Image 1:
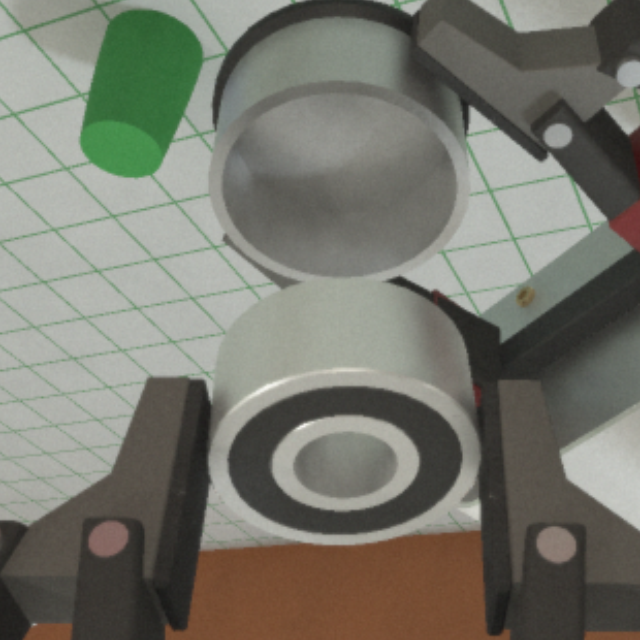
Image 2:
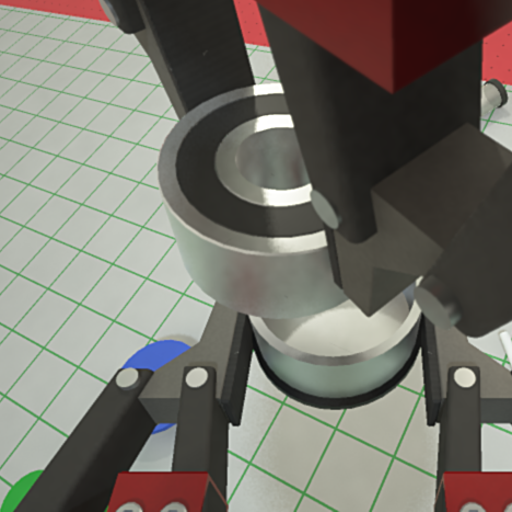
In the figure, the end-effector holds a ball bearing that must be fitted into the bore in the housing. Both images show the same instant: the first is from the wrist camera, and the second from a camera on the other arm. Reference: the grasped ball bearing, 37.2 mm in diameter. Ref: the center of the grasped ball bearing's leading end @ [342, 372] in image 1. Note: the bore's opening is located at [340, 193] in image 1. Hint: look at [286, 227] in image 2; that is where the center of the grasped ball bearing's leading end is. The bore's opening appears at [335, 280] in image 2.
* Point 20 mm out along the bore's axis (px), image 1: [338, 279]
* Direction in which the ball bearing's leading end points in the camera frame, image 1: [-0.06, -0.66, 0.75]
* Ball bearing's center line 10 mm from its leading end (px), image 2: [283, 189]
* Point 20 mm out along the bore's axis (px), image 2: [332, 227]
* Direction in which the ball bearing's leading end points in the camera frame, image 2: [-0.09, 0.61, 0.79]
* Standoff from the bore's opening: 29.0 mm
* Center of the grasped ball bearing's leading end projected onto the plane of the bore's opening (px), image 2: [299, 307]
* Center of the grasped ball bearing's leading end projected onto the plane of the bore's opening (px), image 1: [344, 242]
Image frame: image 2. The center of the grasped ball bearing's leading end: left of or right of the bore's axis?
Left
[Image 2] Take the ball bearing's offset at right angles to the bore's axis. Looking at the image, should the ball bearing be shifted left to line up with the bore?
No
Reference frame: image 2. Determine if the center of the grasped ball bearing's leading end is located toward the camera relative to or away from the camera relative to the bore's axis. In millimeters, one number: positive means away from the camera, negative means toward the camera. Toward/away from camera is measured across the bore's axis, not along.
-6.0
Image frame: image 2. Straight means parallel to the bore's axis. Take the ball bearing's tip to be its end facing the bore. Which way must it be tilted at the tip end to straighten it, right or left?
right
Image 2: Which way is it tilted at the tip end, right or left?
left
